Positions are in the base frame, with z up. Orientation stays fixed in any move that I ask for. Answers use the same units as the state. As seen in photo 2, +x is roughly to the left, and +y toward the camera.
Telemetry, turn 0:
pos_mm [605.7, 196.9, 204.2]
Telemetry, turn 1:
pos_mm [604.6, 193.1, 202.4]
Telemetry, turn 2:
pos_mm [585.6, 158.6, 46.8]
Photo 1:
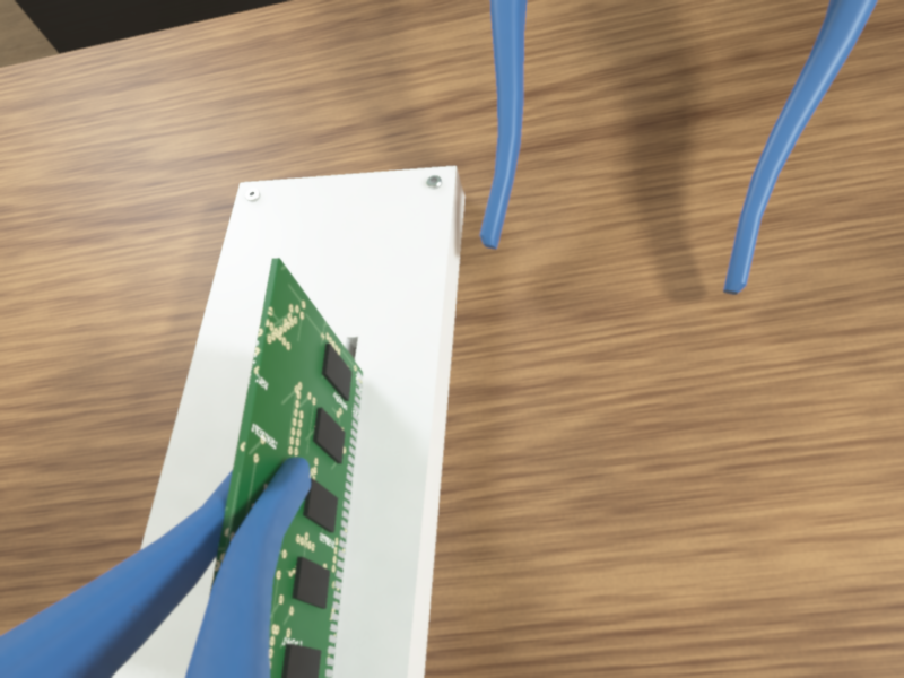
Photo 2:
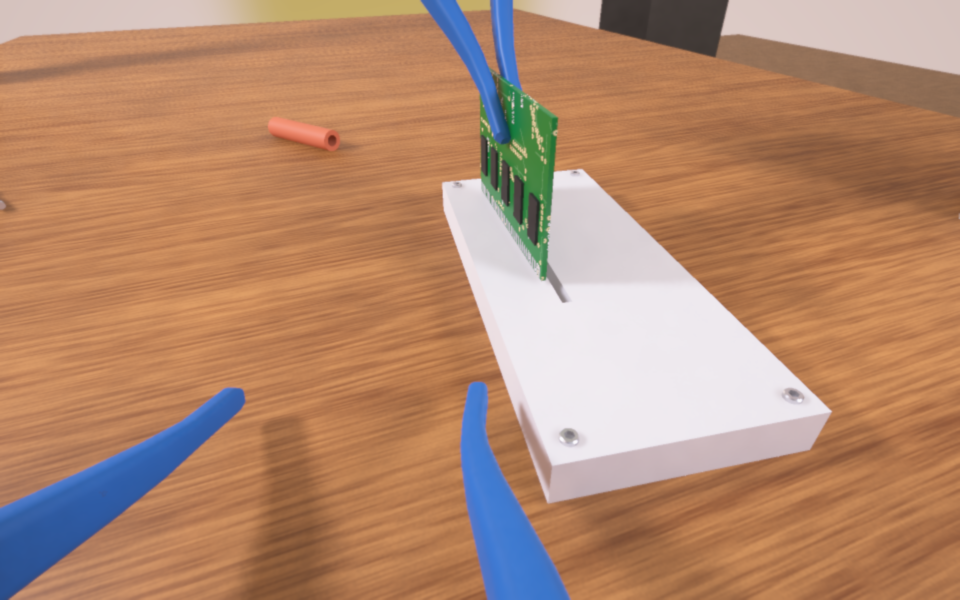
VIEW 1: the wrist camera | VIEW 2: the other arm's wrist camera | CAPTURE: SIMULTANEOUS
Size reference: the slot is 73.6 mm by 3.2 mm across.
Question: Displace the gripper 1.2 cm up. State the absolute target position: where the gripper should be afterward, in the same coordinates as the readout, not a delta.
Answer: [585.6, 158.6, 58.8]

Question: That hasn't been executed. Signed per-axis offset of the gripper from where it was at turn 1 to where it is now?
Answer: [-19.0, -34.5, -155.6]

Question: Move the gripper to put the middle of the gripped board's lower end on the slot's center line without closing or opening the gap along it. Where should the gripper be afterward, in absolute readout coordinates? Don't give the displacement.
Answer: [577.0, 165.4, 46.8]
